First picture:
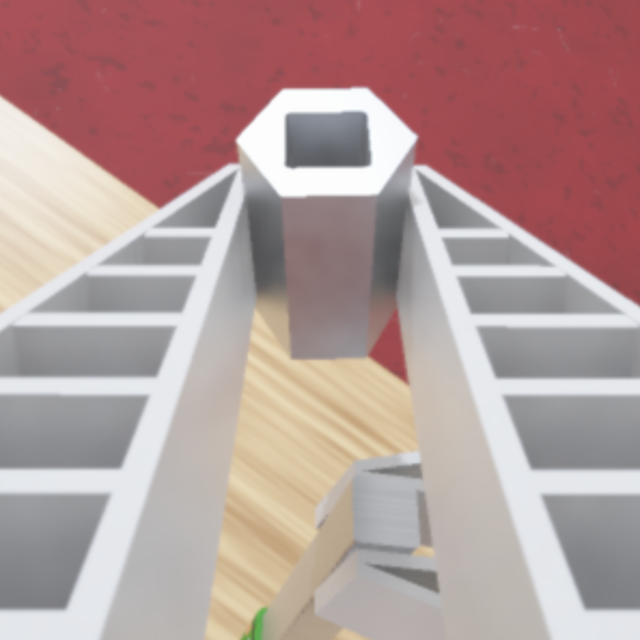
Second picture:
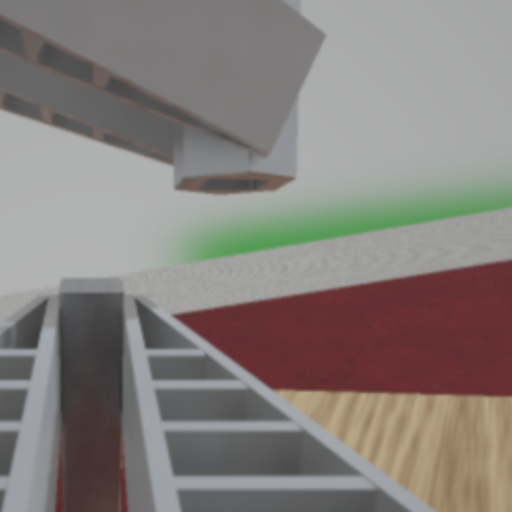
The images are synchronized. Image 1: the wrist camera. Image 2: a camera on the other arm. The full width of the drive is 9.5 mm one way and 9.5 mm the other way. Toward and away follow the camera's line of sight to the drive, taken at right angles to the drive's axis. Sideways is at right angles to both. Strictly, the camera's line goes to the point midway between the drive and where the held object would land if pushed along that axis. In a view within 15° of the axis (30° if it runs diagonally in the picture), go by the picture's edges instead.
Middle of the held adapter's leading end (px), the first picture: (326, 308)
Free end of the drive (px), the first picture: (385, 510)
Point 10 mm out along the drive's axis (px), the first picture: (409, 480)
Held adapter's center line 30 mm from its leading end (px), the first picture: (327, 151)
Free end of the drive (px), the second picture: (91, 285)
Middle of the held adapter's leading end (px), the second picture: (232, 185)
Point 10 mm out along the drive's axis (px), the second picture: (91, 217)
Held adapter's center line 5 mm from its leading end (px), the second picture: (232, 153)
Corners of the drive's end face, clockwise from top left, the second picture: (61, 278), (121, 278), (124, 292), (58, 292)
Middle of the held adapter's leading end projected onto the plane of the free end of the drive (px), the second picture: (226, 269)
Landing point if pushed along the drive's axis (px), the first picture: (304, 359)
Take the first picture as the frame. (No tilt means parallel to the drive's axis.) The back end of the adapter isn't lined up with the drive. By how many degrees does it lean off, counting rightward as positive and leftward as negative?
-13°
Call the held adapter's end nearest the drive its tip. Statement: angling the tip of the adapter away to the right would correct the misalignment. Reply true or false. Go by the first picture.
false
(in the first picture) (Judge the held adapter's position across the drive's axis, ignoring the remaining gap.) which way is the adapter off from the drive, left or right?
left
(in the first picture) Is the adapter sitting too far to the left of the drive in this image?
Yes
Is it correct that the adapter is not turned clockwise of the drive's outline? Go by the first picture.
Yes
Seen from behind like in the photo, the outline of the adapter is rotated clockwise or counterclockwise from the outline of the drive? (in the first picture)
counterclockwise
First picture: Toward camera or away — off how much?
15 mm away from the camera.
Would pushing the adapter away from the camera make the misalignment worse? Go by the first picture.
Yes
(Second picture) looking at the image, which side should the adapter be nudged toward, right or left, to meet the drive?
left
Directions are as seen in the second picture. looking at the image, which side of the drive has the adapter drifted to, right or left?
right
